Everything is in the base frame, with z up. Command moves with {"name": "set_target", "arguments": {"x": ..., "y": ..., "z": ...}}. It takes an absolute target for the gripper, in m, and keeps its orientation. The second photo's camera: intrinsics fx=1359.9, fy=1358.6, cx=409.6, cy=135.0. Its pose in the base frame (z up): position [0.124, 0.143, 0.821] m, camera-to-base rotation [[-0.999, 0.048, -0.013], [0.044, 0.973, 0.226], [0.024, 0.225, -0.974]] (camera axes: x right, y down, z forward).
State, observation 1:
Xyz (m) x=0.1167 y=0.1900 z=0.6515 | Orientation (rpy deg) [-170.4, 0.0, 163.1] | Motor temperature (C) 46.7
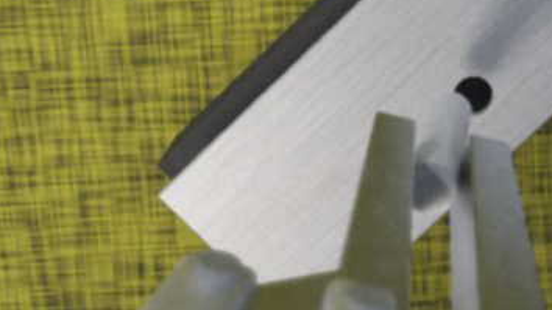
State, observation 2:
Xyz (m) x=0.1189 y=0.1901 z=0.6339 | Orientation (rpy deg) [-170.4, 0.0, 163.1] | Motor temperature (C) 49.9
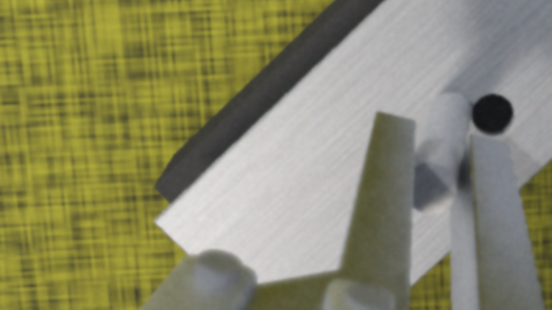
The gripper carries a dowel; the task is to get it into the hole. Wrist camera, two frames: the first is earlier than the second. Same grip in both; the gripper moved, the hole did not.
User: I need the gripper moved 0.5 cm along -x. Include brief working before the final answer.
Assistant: Now at x=0.1189 y=0.1901 z=0.6339
Move by x=-0.0050 y=0.0000 z=0.0000
x: 0.1189 - 0.0050 = 0.1139
y: 0.1901 + 0.0000 = 0.1901
z: 0.6339 + 0.0000 = 0.6339
Final answer: {"name": "set_target", "arguments": {"x": 0.1139, "y": 0.1901, "z": 0.6339}}

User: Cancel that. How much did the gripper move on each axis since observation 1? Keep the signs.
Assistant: x=0.0022 y=0.0001 z=-0.0176

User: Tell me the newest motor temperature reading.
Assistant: 49.9 C
